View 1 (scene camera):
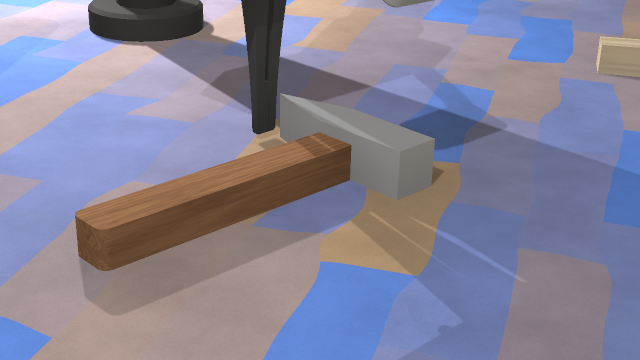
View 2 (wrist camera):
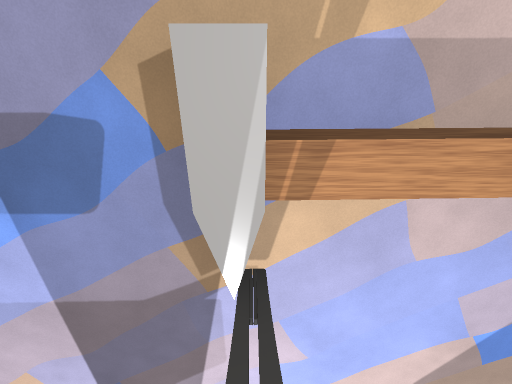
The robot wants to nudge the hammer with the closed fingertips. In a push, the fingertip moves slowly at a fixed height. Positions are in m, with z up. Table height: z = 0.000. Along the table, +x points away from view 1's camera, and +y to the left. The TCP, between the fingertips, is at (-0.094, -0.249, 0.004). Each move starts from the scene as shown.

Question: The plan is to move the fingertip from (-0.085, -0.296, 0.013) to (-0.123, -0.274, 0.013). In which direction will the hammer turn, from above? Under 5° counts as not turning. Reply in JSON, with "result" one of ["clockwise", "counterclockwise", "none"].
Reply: {"result": "counterclockwise"}

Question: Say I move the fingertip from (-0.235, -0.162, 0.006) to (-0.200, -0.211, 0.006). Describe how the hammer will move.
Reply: It slides along with almost no turn.

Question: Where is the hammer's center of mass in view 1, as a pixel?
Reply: (346, 149)
